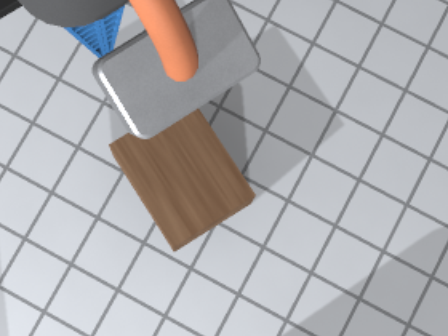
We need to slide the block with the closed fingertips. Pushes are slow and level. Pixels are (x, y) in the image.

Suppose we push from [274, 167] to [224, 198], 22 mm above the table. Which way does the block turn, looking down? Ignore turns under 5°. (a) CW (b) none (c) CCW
a
